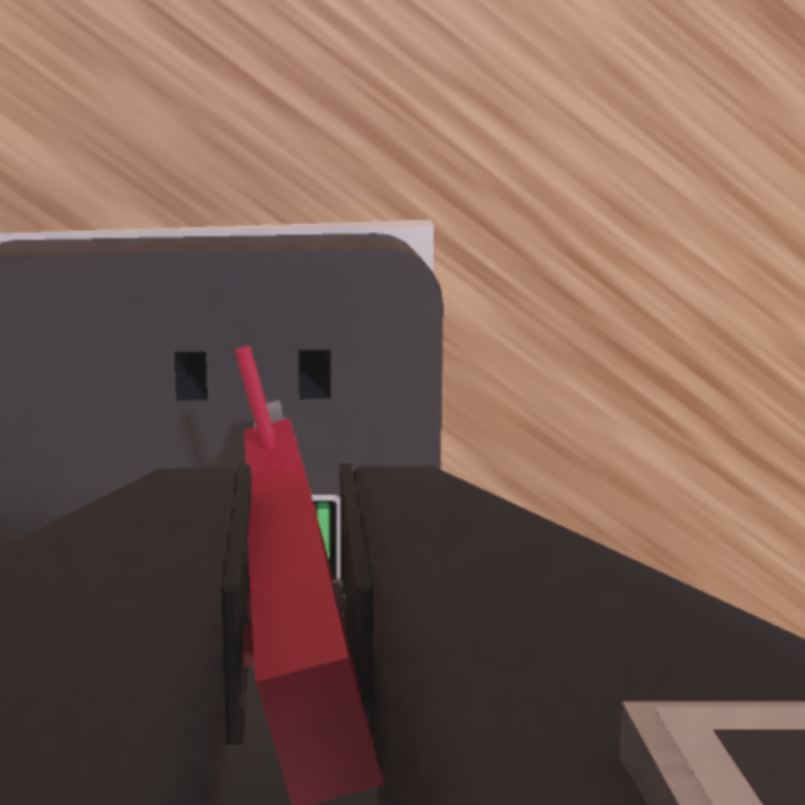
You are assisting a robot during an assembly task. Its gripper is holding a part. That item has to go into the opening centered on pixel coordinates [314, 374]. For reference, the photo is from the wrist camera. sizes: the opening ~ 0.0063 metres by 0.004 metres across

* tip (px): (271, 425)
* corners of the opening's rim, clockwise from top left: (298, 349), (330, 349), (331, 399), (299, 399)
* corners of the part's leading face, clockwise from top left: (252, 406), (279, 399), (291, 444), (264, 452)
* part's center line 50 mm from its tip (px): (303, 627)
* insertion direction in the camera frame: [0.03, -0.21, 0.98]
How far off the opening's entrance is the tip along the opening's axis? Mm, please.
Can't tell exactly when looking along the axis: probably 7 to 21 mm. A look from the side would settle it.
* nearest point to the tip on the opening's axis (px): (317, 398)
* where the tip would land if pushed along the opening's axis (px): (273, 400)
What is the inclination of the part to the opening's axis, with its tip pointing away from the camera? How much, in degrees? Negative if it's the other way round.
2
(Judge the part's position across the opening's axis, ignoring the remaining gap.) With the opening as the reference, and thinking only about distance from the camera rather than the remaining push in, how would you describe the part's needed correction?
Closer to the camera
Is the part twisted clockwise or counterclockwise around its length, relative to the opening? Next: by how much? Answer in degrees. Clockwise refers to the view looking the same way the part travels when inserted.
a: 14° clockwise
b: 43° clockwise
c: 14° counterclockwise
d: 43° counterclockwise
c
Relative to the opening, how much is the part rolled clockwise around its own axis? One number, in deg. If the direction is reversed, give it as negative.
-14
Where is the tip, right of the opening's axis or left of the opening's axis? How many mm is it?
left, 5.2 mm
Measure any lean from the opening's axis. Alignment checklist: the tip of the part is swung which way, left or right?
left
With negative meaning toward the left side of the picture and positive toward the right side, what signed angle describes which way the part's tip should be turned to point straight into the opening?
+3°
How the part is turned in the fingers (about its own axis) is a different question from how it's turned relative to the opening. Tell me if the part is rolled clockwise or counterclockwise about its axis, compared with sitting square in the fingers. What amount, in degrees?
counterclockwise, 14°
